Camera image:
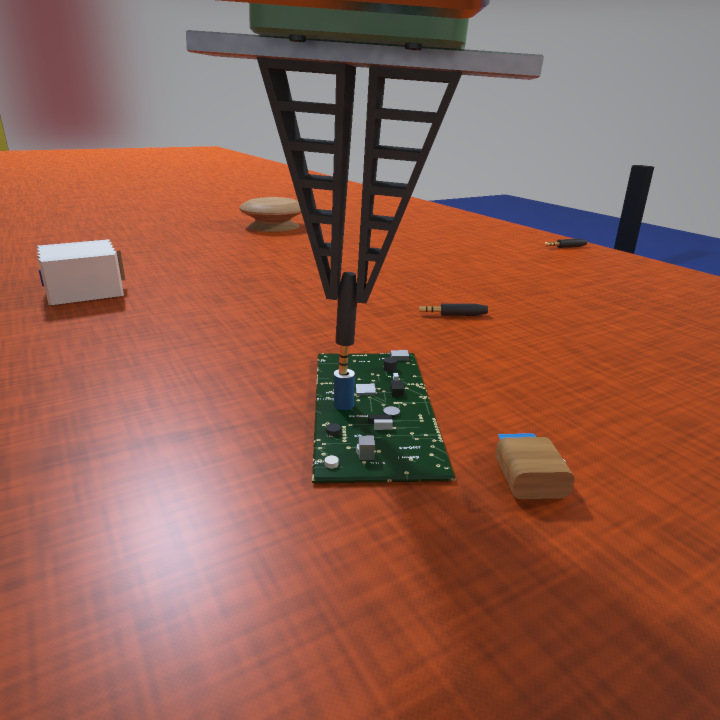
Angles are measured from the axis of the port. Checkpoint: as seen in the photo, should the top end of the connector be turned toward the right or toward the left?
left
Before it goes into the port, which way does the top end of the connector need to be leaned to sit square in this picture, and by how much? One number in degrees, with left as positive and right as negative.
3°
